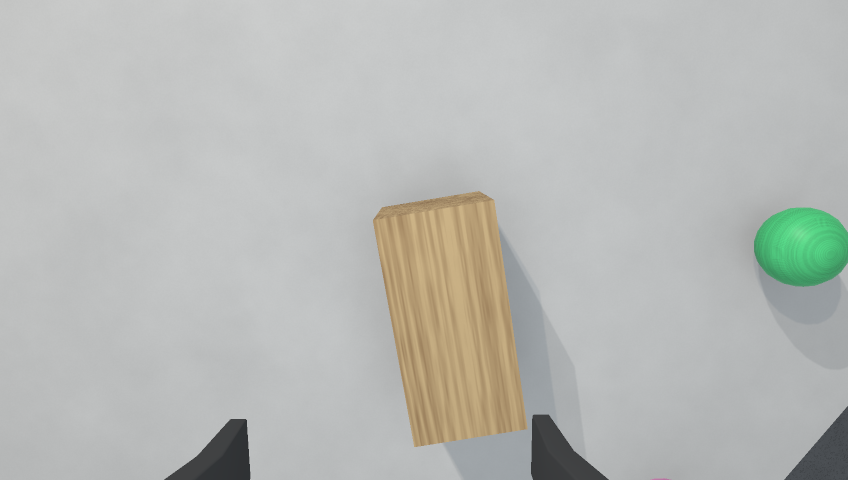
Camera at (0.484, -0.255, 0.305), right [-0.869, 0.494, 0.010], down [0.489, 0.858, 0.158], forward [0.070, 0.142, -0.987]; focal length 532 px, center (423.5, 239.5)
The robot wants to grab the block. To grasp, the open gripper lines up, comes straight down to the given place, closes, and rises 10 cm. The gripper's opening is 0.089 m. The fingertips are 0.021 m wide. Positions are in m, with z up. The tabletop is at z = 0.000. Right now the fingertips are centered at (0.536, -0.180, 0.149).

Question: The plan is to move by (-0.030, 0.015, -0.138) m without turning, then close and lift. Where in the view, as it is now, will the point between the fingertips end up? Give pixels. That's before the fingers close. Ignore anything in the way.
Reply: (461, 313)

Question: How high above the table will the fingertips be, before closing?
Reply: 0.012 m

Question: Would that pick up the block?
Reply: Yes.

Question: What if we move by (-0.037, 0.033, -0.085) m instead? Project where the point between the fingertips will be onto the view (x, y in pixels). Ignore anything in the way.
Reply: (502, 370)

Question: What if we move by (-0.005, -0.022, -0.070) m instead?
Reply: (384, 315)
